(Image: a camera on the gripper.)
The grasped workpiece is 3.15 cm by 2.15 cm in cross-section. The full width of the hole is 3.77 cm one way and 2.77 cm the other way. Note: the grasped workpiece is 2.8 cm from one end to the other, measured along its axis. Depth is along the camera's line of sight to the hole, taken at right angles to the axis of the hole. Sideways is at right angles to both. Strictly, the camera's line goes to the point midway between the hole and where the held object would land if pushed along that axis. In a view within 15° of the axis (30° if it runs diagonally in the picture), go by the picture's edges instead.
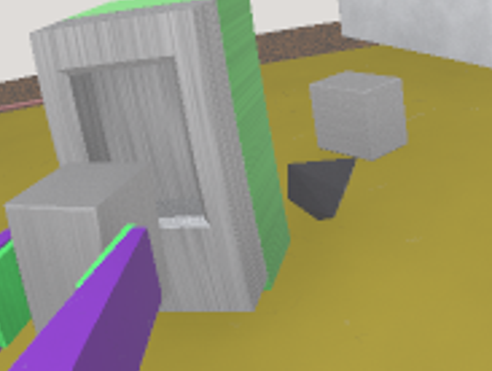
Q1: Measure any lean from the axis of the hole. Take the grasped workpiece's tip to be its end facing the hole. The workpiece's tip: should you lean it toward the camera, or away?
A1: toward
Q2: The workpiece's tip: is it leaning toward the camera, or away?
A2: away
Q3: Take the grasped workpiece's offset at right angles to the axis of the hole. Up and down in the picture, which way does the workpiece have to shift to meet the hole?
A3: Up
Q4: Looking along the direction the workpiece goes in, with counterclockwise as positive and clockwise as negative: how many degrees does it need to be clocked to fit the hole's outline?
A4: 4°
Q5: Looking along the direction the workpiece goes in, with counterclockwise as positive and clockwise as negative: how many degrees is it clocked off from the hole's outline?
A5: -4°
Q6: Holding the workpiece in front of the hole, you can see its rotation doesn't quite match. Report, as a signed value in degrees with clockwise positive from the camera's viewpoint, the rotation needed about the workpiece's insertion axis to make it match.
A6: -4 degrees
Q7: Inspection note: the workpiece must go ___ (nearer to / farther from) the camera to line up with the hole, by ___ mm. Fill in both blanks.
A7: Nearer to, 11.0 mm
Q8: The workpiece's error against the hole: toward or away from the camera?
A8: Away
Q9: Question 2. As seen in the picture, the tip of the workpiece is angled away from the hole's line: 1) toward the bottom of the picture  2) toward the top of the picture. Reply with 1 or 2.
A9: 1
